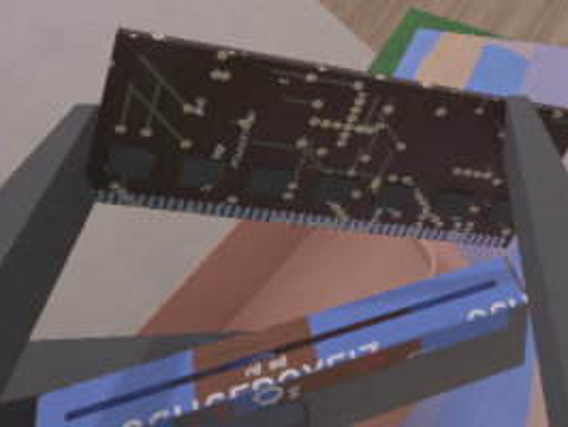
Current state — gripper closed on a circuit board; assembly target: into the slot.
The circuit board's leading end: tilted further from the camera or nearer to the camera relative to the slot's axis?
further

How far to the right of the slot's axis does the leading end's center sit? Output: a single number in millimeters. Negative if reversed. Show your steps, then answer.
Leading end at (311, 224), slot at (299, 344)
Gap along the axis ≈ 27.4 mm
Pushed straight in, it lands at (318, 308)
Its miss has a component of 23.5 px to the right
Scale that way ≈ 4.37 px/mm
Offset = 23.5 / 4.37 = 5.4 mm
Final answer: +5.4

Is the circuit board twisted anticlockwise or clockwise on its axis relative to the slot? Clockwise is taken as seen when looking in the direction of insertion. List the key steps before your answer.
Across its leading end, its midline runs from (92, 199) to (496, 245)
Matched to the slot, that would run from (86, 231) to (486, 218)
So it's rolled about 9° clockwise
Final answer: clockwise

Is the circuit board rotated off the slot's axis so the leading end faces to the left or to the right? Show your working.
Leading end at (311, 224)
30 mm back along its center line: (352, 130)
If it were straight, that would be at (301, 117)
The difference has a component of 49.3 px to the right
At about 4.87 px/mm, that's 49.3 / 4.87 = 10.1 mm
Its tail end leans asin(10.1 / 30) = 20° that way, so its leading end points to the left
Final answer: left

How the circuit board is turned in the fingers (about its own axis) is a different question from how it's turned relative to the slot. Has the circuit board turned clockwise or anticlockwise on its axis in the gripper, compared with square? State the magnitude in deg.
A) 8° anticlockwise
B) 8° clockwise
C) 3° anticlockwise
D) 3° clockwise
A

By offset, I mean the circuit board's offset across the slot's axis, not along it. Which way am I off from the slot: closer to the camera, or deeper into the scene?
Deeper into the scene.

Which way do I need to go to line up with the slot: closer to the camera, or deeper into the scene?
Closer to the camera.
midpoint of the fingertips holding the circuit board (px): (306, 127)
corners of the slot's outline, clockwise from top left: (76, 409), (486, 281), (490, 288), (75, 418)
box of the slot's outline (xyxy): [75, 281, 490, 418]
